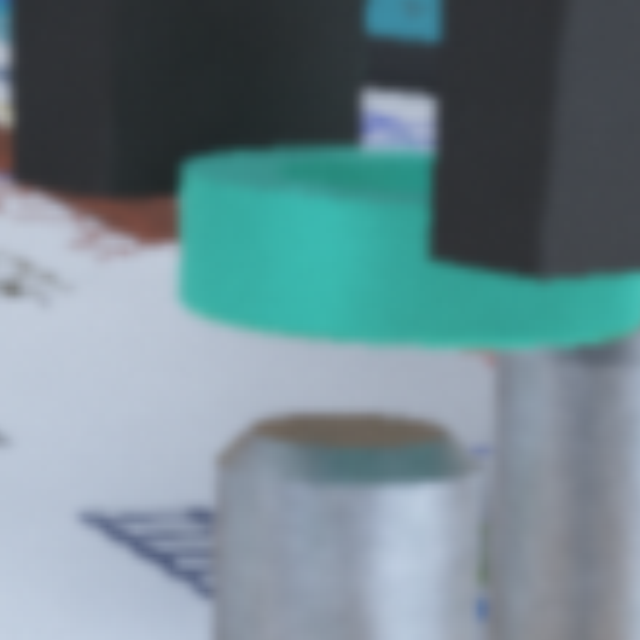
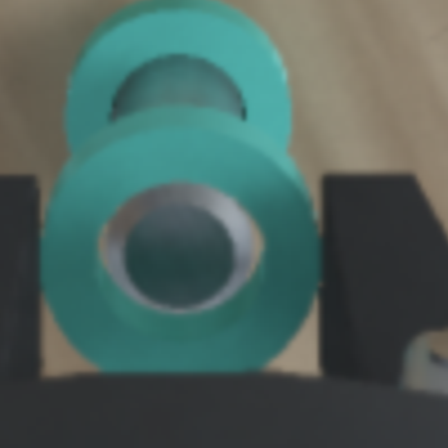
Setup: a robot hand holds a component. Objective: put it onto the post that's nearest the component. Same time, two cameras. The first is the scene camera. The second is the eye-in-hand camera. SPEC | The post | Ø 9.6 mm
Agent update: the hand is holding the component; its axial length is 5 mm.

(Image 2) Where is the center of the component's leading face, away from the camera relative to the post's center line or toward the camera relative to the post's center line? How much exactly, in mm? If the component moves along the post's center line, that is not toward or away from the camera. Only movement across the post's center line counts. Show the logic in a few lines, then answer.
Image 2: leading end at (180, 235), post at (179, 256)
Image 1: leading end at (412, 314), post at (348, 429)
Let g be the gap along the axis, d the offset away from image 2's camera, and s the offset to the right in image 2
s ≈ 0.1 mm
In image 2 it looks -1.3 mm out along the axis: 0.36 g + 0.93 d = -1.3
In image 1 it looks 4.2 mm out along the axis: 0.98 g - 0.12 d - 0.13 s = 4.2
Solving: g = 3.9 mm, d = -2.9 mm
Answer: Toward, 2.9 mm
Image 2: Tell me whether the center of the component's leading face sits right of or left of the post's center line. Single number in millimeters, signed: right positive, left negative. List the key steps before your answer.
Leading end at (180, 235), post at (179, 256)
Gap along the axis ≈ 3.9 mm
Pushed straight on, it lands at (180, 214)
Its miss has a component of 0.9 px right
Scale that way ≈ 15.67 px/mm
Offset = 0.9 / 15.67 = 0.1 mm
Answer: 0.1
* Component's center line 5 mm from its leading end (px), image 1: (418, 176)
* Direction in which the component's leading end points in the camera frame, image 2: [-0.02, -0.33, 0.94]
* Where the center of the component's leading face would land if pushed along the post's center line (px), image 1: (409, 422)
